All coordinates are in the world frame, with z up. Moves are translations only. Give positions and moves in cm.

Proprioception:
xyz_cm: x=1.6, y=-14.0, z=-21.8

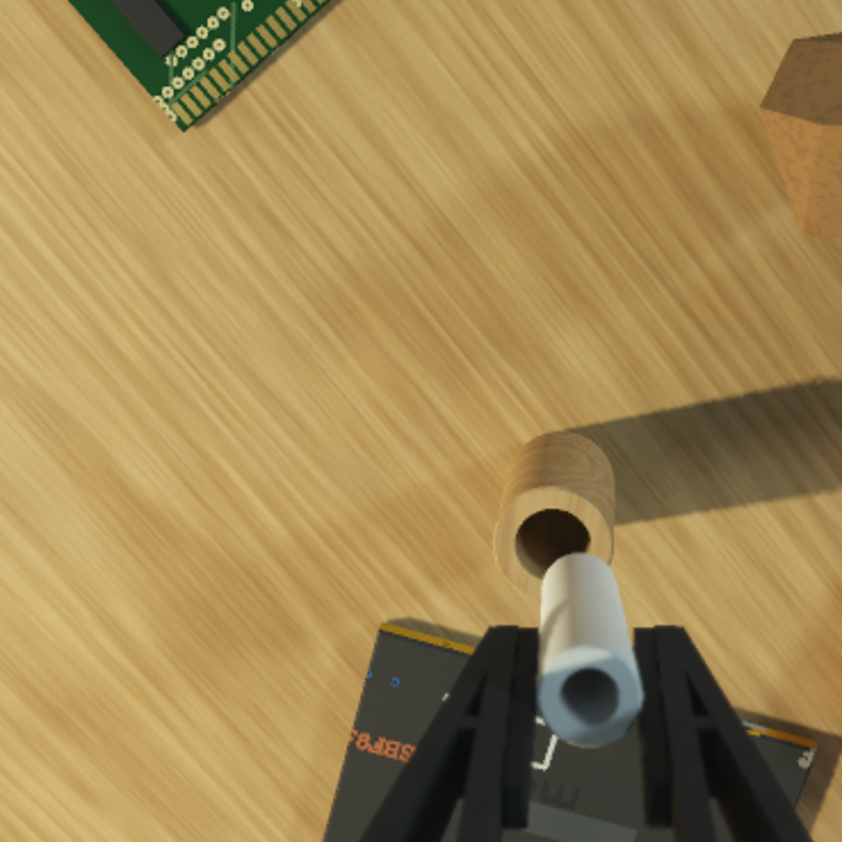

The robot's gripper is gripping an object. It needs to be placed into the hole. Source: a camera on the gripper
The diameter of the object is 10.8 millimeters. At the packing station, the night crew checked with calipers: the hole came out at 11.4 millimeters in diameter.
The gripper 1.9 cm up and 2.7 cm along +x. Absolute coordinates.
x=4.3, y=-14.0, z=-19.9
